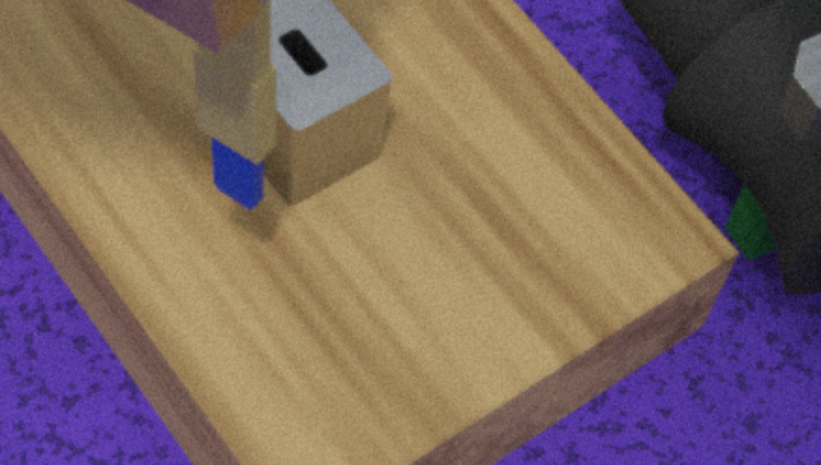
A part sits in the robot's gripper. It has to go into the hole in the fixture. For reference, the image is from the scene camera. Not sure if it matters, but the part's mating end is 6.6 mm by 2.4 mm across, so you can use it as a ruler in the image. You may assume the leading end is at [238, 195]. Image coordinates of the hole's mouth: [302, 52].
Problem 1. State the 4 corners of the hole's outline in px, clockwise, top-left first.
[277, 38], [297, 28], [328, 66], [308, 76]
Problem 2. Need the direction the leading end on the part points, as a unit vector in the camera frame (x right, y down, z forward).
[-0.07, 0.55, 0.83]
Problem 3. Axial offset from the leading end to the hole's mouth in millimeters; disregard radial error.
0.9 mm
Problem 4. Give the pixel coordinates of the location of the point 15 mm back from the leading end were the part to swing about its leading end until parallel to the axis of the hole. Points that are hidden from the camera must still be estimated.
[240, 132]
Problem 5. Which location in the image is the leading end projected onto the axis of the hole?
[303, 48]
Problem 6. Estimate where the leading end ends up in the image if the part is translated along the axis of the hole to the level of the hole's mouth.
[238, 199]
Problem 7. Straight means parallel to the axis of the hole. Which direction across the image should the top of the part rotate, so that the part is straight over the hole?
Right
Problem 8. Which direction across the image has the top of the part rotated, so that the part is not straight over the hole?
Left
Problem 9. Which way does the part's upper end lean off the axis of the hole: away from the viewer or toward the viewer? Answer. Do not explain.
away
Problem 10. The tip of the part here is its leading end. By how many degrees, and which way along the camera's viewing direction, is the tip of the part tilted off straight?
2.1° toward the camera
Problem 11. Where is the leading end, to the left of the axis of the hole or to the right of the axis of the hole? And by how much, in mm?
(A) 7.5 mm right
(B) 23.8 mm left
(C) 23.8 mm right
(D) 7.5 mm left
D
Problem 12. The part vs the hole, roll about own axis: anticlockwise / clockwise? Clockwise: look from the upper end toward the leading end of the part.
anticlockwise
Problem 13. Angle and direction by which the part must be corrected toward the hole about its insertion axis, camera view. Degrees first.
19.1° clockwise
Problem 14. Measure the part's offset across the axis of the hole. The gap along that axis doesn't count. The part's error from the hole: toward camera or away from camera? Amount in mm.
Toward camera, 24.2 mm.
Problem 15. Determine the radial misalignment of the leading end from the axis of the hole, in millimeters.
25.3
